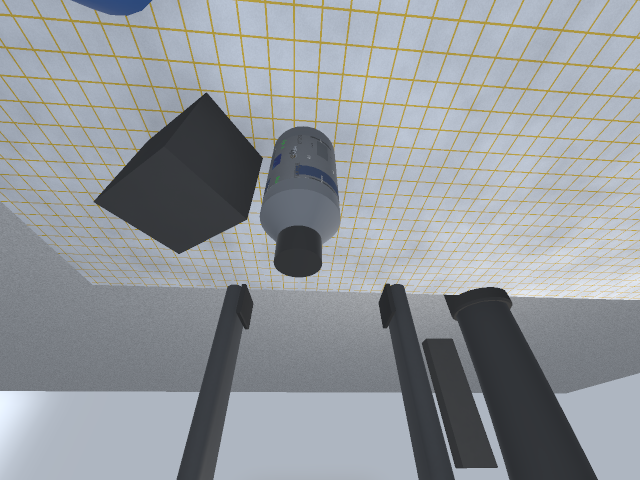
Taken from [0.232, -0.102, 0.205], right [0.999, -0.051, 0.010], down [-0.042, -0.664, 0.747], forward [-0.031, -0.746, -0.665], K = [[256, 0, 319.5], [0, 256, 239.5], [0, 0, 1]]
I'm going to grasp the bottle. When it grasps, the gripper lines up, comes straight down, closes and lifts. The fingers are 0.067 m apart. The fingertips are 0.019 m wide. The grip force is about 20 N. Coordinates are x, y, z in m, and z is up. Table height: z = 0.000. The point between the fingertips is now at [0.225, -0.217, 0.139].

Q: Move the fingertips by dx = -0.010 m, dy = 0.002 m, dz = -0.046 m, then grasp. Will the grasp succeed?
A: Yes.

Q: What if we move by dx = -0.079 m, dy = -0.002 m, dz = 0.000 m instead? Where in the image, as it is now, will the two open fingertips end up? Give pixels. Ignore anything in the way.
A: [102, 301] and [230, 300]

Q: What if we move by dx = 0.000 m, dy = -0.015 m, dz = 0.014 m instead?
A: [253, 331] and [382, 330]

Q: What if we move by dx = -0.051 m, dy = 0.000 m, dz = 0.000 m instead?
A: [153, 297] and [283, 296]

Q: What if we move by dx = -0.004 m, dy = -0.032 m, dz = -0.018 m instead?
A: [261, 293] and [364, 293]

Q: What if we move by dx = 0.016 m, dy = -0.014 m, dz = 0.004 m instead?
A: [284, 312] and [408, 311]

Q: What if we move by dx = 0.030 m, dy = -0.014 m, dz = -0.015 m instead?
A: [311, 281] and [425, 281]

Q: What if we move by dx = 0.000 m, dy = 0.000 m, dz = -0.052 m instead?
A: [264, 221] and [367, 221]

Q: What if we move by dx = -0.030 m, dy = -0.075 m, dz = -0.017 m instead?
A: [240, 324] and [326, 324]
